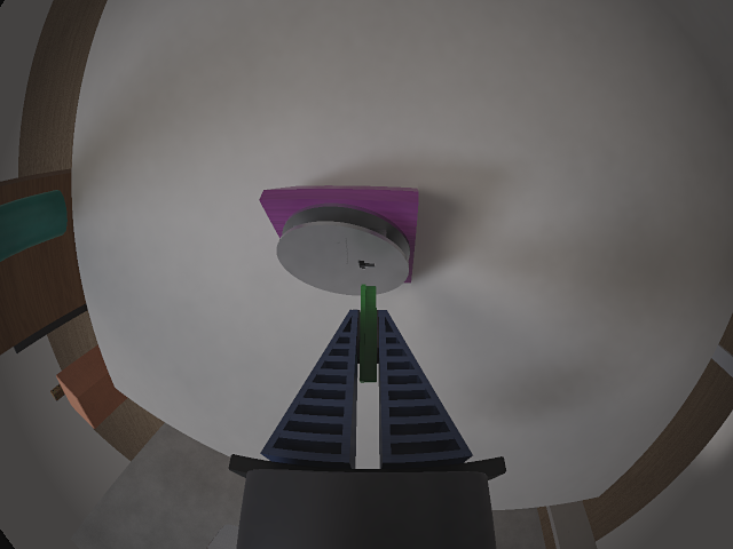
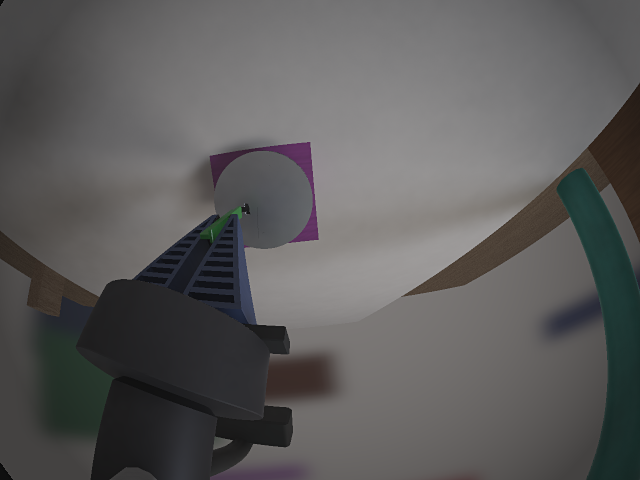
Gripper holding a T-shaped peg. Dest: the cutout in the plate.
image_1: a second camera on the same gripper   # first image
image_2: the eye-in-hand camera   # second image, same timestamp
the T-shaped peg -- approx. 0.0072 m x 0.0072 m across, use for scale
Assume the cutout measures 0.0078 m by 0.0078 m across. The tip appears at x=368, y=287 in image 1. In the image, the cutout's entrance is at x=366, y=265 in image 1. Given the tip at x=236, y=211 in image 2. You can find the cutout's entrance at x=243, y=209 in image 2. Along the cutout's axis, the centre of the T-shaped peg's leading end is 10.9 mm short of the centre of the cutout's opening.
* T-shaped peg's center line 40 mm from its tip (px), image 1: x=368, y=370
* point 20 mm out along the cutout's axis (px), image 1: x=361, y=302
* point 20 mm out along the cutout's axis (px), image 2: x=237, y=217
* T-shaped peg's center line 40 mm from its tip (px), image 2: x=210, y=233
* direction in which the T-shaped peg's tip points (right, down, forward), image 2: [0.00, -0.35, 0.94]
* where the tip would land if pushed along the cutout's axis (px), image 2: x=240, y=207
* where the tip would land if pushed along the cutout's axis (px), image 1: x=371, y=267
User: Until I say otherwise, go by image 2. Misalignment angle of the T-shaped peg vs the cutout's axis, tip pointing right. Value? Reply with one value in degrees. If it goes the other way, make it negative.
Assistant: +7
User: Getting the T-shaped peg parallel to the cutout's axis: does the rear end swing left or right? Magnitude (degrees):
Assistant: right, 7°
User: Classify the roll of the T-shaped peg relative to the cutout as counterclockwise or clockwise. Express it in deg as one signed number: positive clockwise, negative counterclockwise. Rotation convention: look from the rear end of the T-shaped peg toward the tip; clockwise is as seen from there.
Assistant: +4
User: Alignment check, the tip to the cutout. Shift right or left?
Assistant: right
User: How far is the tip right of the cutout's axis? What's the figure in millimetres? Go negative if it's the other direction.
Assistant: -2
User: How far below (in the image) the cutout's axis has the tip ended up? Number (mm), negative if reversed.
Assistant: -2
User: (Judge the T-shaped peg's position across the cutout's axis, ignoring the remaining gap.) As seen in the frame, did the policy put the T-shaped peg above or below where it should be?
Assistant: Above
